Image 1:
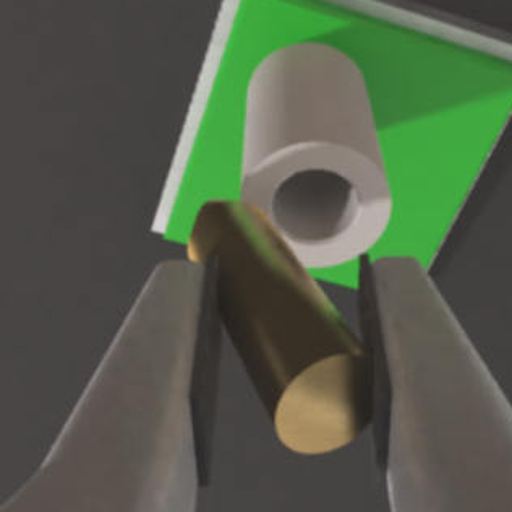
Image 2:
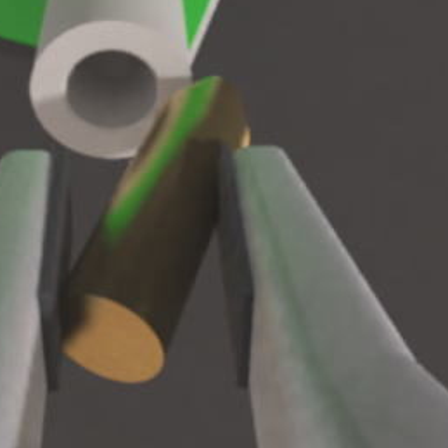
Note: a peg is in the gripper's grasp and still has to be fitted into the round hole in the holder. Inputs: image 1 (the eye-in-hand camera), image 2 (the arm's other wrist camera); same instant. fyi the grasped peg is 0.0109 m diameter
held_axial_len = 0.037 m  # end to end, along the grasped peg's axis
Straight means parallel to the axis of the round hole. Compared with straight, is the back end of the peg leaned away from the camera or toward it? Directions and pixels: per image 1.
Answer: Toward the camera
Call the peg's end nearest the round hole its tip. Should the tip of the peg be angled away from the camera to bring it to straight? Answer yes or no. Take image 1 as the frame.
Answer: no
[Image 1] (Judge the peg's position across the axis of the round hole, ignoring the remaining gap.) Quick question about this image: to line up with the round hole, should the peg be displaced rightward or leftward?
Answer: It should be displaced rightward.
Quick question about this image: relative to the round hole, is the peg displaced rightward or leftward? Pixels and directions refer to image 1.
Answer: It's displaced leftward.
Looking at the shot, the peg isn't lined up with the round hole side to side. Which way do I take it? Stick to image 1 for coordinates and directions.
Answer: Right
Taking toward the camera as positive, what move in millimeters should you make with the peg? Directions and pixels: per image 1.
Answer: 0.8 mm
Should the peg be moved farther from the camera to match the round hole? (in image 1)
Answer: No
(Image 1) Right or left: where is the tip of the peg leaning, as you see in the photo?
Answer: left
